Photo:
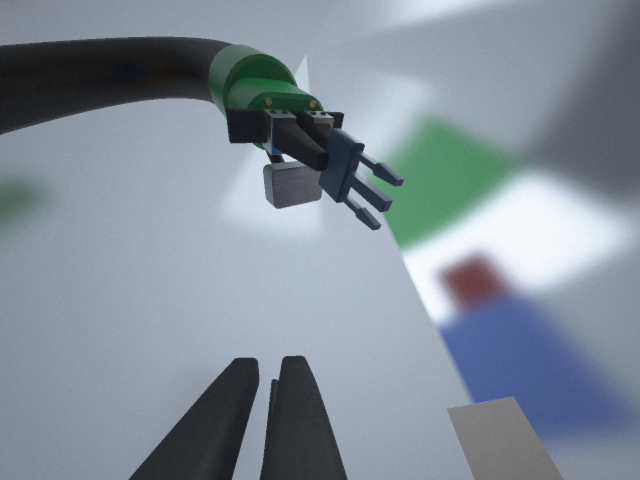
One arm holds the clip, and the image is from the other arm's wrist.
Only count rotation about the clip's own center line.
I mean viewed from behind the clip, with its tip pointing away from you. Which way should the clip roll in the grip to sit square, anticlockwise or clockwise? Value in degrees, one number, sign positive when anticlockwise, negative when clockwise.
-4.0
